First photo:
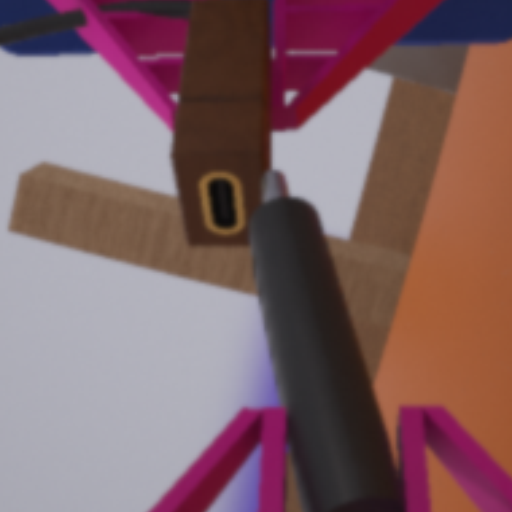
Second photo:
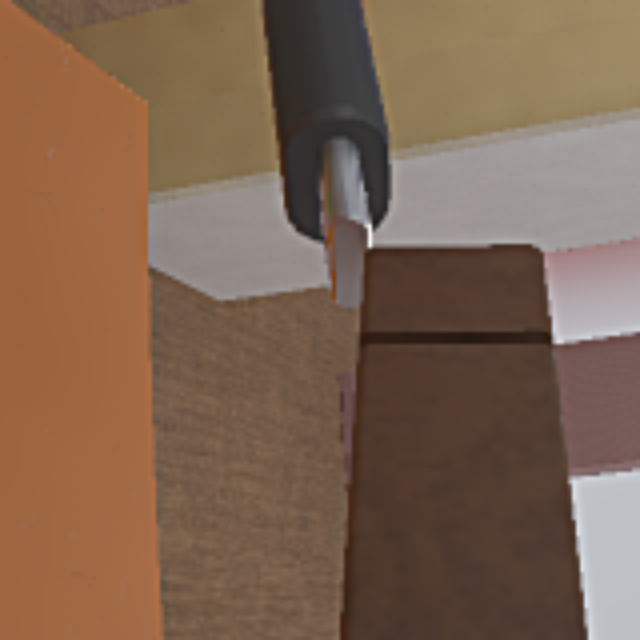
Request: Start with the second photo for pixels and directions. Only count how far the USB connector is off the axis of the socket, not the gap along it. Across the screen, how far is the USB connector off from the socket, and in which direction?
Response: 6.1 mm to the left
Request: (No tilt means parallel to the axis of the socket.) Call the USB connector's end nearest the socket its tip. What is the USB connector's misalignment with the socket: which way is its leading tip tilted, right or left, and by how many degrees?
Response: Right, 9.7 degrees
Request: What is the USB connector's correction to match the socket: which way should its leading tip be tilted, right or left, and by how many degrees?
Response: Left, 9.7 degrees
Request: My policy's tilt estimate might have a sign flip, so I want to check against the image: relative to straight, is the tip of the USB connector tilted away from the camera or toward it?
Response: The tip is tilted away from the camera.
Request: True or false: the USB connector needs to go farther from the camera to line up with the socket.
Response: True
